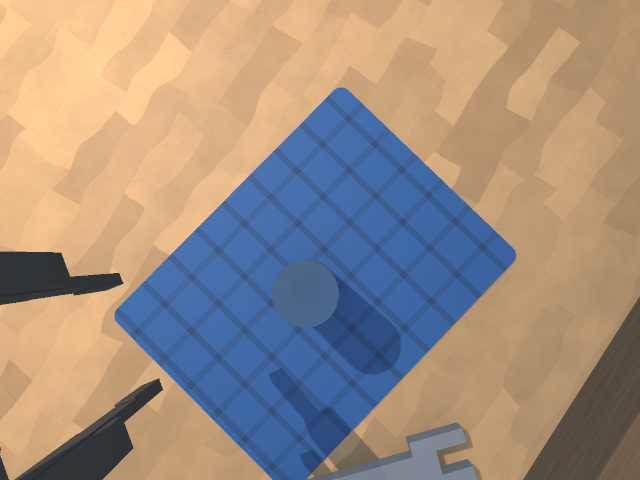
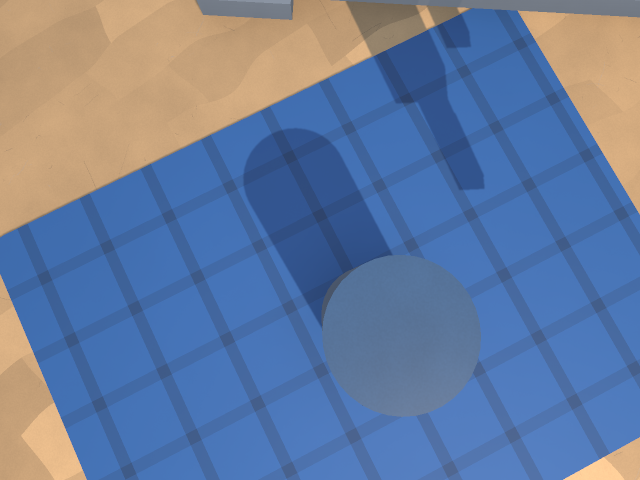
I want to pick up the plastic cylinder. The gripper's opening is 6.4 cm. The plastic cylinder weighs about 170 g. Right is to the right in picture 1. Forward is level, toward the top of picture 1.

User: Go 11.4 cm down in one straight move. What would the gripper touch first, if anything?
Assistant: Nothing
